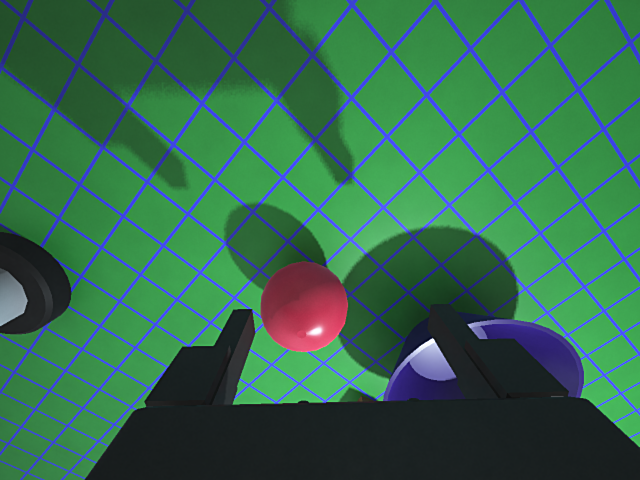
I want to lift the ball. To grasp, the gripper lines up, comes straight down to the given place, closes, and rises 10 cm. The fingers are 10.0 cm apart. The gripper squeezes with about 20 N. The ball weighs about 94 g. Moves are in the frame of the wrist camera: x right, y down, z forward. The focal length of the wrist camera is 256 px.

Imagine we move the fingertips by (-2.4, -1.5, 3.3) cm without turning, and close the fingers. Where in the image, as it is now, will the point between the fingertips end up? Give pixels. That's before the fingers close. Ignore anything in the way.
(302, 281)

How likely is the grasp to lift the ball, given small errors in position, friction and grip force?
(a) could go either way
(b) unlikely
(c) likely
b

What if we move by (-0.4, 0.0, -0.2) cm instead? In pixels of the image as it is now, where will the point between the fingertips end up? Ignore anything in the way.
(334, 318)

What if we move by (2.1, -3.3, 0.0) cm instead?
(376, 259)

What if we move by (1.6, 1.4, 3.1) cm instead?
(359, 323)

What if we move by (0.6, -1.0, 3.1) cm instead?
(346, 290)
